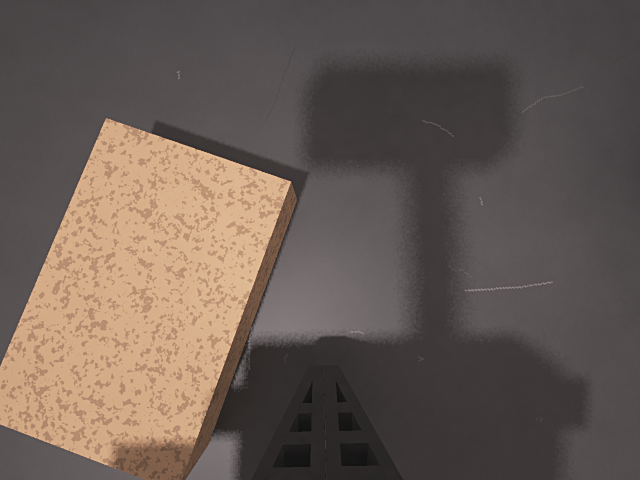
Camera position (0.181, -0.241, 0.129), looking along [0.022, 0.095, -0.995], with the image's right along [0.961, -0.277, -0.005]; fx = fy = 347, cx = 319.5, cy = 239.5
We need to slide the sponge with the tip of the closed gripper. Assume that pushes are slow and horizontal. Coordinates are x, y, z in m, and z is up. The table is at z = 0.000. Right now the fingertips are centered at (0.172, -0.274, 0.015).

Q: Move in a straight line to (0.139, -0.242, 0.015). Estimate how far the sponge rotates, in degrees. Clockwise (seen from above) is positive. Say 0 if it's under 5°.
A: 0

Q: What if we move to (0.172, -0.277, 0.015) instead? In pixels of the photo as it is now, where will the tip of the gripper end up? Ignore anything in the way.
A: (327, 393)

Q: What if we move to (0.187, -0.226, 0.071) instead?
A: (332, 181)
